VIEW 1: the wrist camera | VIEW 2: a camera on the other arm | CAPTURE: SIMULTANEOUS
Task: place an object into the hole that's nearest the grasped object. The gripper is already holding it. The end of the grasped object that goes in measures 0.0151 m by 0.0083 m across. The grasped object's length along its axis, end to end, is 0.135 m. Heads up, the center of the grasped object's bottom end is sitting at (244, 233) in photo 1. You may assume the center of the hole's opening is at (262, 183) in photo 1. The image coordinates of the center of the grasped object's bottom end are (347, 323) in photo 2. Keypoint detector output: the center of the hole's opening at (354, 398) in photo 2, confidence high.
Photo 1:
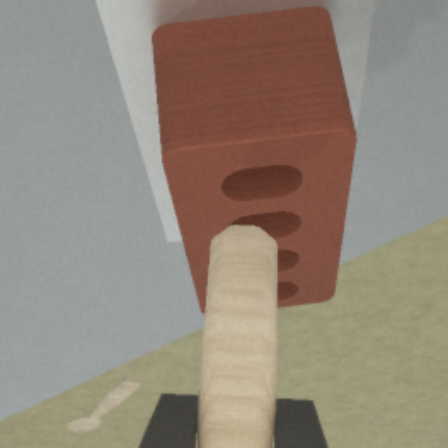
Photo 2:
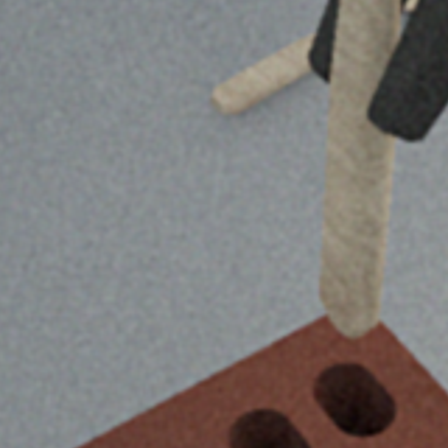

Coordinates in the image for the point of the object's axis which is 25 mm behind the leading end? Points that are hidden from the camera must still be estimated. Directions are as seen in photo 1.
(240, 320)
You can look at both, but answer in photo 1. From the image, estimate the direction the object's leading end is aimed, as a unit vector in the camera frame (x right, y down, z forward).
[0.02, -0.82, 0.57]
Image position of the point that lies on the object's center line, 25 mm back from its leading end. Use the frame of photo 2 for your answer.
(355, 212)
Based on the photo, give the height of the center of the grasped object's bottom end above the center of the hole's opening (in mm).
15
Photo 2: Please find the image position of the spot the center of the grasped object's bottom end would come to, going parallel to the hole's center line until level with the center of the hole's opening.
(351, 372)
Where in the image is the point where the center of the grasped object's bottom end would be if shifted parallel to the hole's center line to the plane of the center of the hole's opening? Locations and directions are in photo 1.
(237, 178)
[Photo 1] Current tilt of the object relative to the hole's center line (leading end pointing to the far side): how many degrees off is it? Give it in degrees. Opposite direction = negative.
+13
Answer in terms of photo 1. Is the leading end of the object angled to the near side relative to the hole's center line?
no
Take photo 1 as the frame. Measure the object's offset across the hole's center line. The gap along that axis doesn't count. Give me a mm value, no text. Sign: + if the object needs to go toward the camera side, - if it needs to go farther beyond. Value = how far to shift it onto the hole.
-4
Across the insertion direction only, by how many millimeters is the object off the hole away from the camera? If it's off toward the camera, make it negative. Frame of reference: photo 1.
-4 mm
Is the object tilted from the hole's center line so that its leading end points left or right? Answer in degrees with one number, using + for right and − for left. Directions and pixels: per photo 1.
+7
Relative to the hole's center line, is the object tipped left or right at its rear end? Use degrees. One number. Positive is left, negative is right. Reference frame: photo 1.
+7
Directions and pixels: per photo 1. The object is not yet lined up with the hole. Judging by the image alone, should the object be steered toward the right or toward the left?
Toward the right
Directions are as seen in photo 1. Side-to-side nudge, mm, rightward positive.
6 mm
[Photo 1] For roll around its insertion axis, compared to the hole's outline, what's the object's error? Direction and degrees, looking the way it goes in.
Clockwise 5°
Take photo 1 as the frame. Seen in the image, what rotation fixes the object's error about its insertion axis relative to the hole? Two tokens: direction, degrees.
anticlockwise 5
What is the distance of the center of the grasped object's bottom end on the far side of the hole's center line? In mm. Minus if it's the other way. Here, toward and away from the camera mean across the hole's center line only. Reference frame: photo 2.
+7
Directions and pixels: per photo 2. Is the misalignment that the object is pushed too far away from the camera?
Yes
